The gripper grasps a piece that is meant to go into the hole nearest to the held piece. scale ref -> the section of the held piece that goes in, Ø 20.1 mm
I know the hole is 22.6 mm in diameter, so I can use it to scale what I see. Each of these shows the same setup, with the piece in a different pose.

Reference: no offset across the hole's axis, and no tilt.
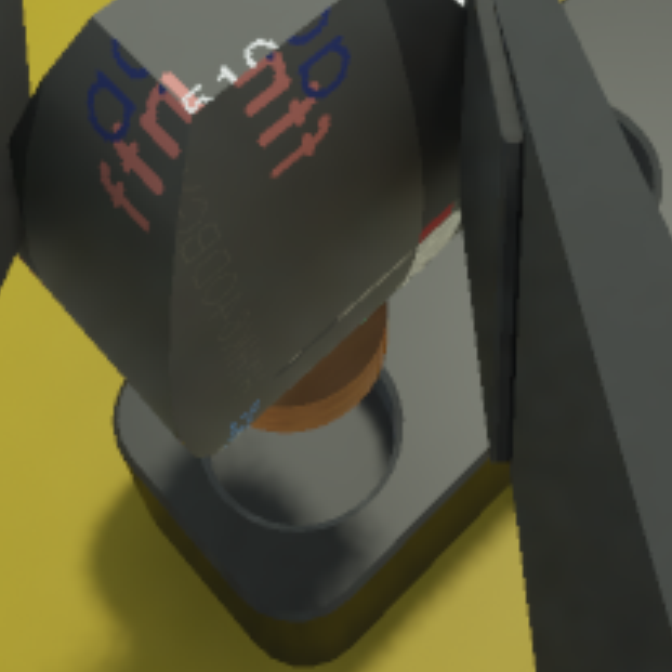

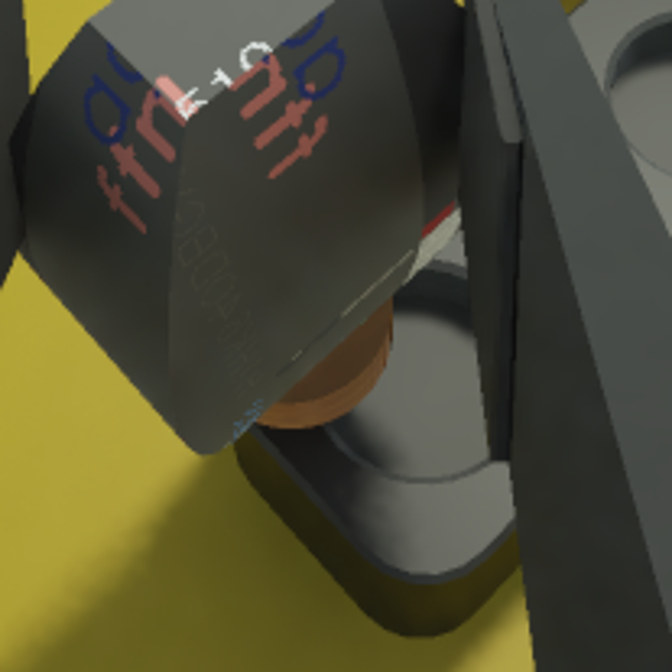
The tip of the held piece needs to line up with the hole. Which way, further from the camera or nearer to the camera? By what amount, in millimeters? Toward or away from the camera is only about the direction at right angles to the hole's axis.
nearer, 2 mm

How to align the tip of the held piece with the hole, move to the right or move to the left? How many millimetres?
right, 13 mm

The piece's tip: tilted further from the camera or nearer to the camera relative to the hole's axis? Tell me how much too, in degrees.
further, 0.3 deg
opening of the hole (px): (422, 366)
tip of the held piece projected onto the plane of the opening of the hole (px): (298, 355)

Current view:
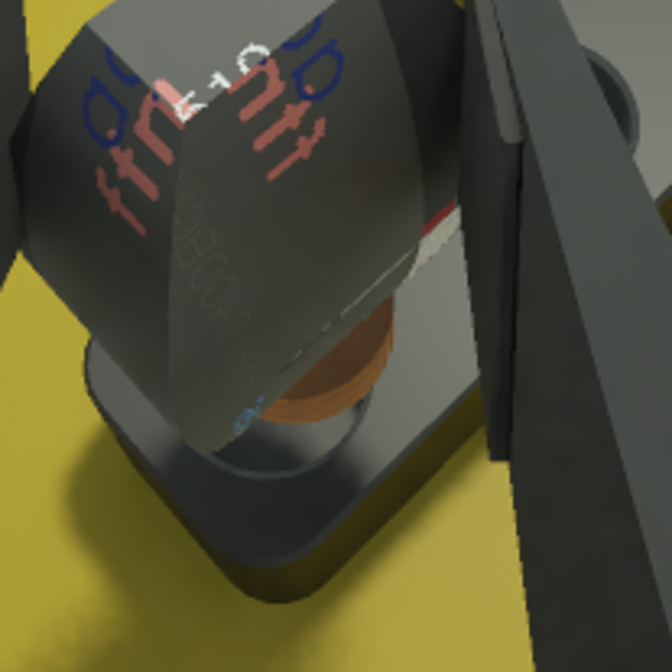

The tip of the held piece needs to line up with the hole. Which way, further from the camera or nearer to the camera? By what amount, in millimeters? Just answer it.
further, 3 mm

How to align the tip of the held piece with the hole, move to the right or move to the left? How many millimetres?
left, 4 mm

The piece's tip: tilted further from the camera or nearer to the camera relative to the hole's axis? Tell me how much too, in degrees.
nearer, 2.8 deg
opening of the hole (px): (271, 371)
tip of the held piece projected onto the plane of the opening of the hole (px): (307, 393)

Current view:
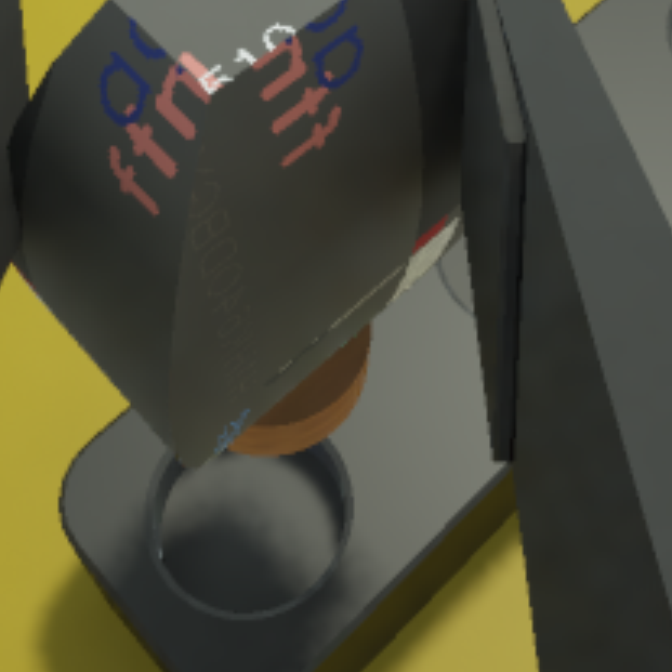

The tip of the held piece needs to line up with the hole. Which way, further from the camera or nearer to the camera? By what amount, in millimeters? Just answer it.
nearer, 4 mm

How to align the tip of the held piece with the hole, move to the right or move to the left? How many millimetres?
left, 5 mm

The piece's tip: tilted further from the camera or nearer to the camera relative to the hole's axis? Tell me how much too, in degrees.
nearer, 1.5 deg
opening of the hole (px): (249, 507)
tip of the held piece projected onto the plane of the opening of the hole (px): (282, 460)

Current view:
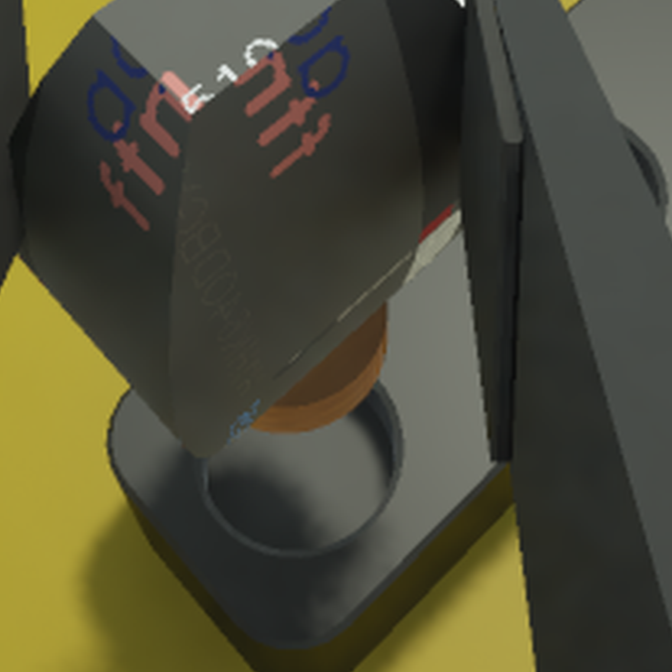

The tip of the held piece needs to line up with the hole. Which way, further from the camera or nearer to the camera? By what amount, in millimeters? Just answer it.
nearer, 3 mm

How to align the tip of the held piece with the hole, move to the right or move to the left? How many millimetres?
left, 1 mm

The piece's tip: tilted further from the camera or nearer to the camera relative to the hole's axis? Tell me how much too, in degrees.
0.0 deg
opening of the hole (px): (298, 446)
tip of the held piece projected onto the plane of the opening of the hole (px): (299, 419)

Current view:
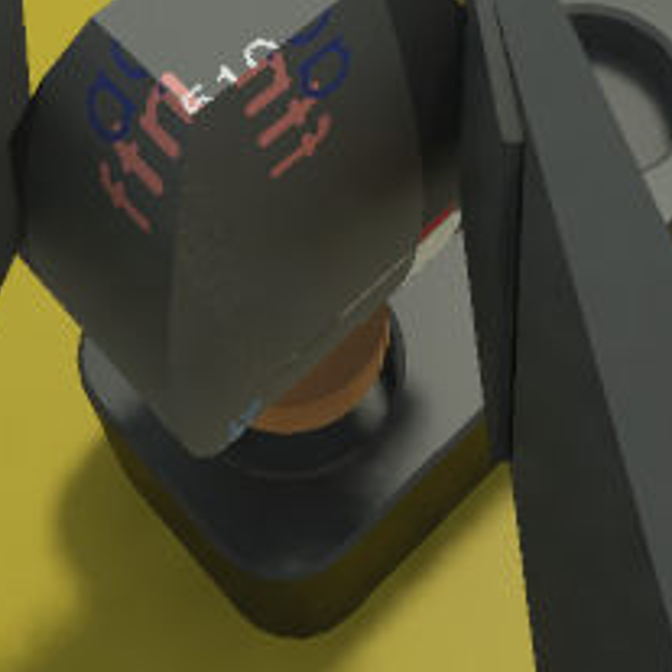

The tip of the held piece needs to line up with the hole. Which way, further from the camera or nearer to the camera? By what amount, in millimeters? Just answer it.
nearer, 1 mm

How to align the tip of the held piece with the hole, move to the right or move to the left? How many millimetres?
0 mm

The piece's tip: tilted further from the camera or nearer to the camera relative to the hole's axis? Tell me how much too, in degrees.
further, 0.3 deg
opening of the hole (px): (289, 360)
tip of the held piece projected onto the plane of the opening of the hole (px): (291, 353)

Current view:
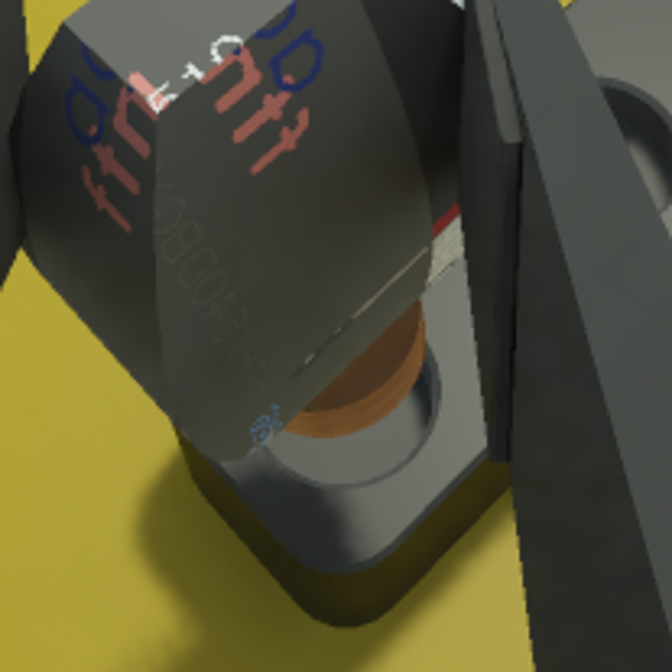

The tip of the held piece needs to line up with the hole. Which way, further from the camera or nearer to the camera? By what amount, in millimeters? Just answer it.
further, 7 mm

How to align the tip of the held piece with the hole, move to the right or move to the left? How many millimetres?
right, 1 mm
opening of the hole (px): (342, 388)
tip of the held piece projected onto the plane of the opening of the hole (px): (340, 446)
